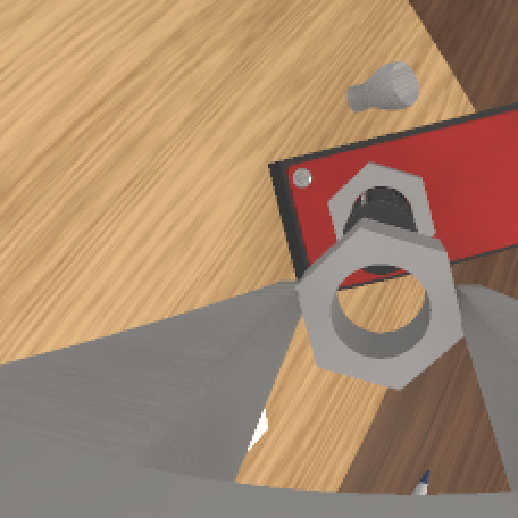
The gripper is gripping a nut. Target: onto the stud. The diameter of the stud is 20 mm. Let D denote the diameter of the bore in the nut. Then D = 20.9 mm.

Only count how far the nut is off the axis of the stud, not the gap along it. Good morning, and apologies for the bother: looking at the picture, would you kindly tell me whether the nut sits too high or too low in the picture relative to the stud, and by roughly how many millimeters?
Too low, by 10.7 mm
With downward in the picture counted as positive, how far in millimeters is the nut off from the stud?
+10.7 mm
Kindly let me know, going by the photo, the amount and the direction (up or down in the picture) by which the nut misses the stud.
Down, 10.7 mm
